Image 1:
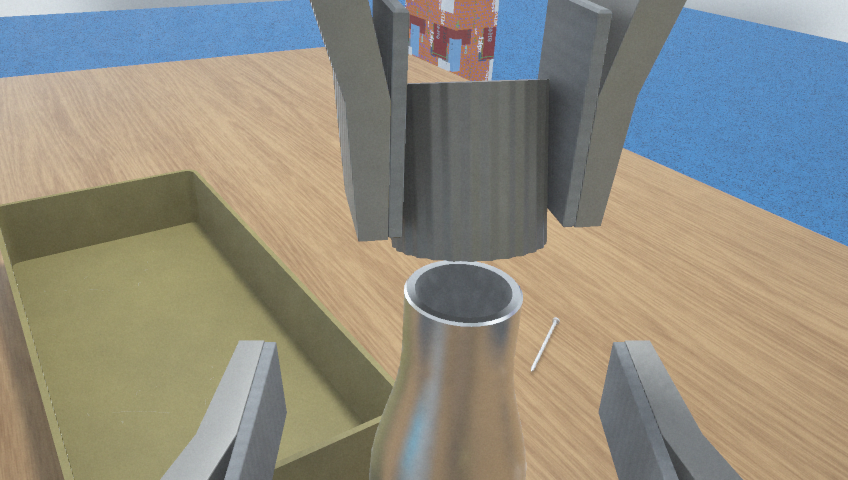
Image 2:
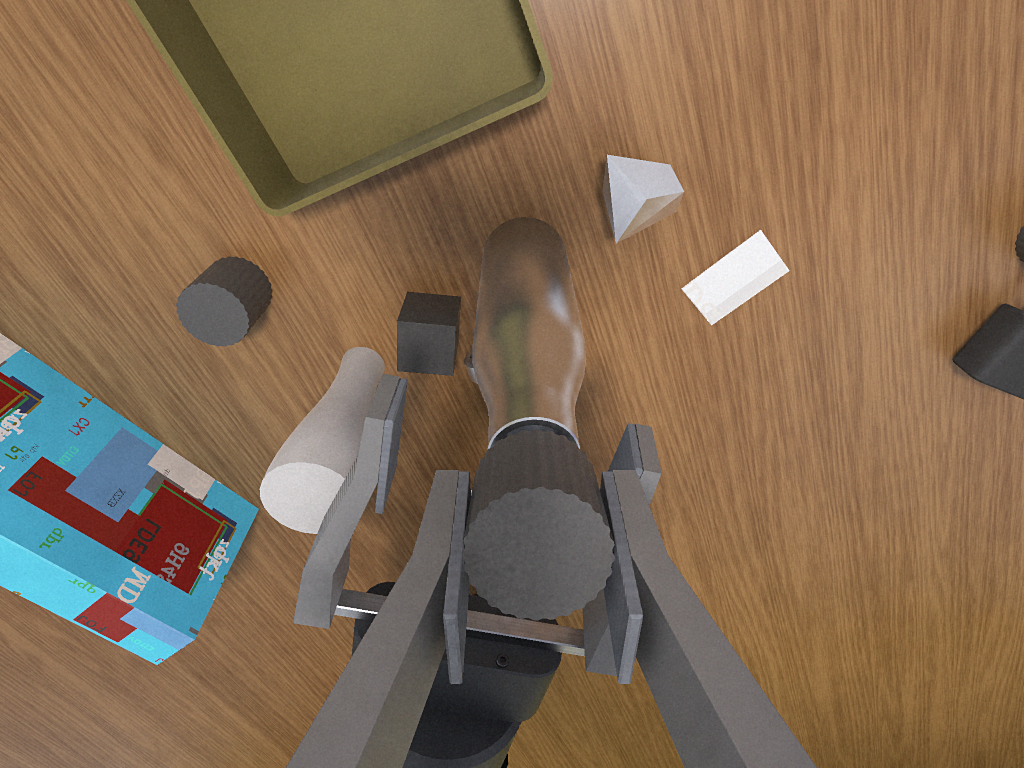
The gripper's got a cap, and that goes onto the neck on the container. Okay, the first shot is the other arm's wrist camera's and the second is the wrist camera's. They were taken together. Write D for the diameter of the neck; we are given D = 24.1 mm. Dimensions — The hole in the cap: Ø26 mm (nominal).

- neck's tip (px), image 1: [463, 289]
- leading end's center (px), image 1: [468, 241]
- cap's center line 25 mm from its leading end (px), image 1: [466, 109]
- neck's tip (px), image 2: [533, 455]
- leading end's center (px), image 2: [535, 486]
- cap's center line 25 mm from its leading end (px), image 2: [537, 542]
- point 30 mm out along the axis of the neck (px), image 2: [538, 544]
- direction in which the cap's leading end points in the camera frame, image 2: [0.02, -0.29, 0.96]
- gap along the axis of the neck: 11.3 mm
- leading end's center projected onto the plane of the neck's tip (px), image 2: [533, 456]
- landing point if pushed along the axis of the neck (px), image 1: [463, 289]

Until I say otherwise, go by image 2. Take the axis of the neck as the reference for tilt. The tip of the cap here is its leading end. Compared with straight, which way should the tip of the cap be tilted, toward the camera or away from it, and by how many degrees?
Toward the camera, 16°

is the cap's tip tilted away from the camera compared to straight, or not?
yes

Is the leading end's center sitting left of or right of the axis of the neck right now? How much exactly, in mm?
0.0 mm

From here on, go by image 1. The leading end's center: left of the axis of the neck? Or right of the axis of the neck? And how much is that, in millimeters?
right, 0.1 mm
